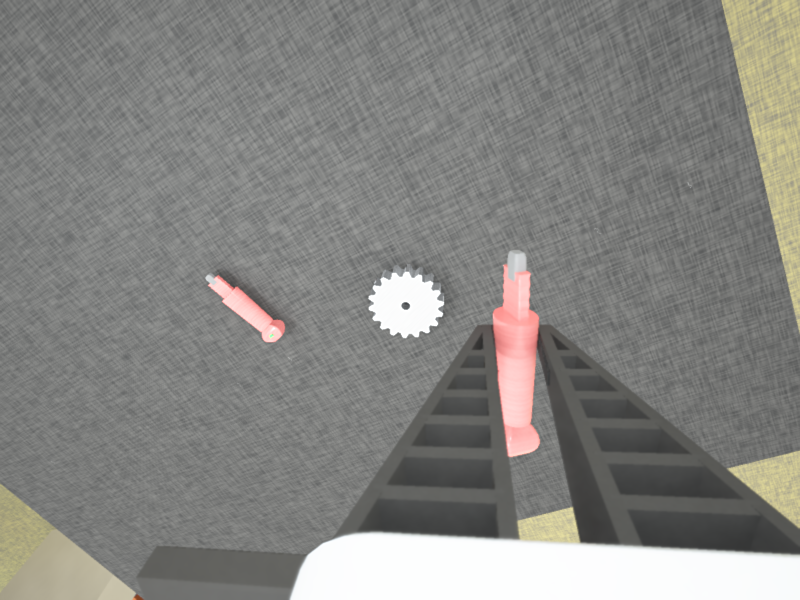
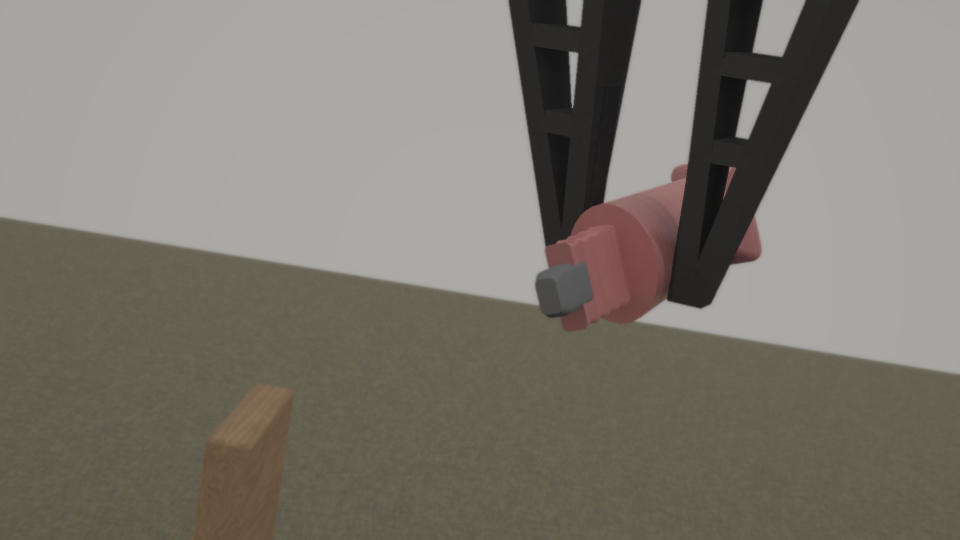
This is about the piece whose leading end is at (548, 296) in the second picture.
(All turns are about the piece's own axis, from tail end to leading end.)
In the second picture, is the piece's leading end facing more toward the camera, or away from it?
Toward

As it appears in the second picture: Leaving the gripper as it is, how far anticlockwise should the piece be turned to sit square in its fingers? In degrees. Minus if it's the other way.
-21
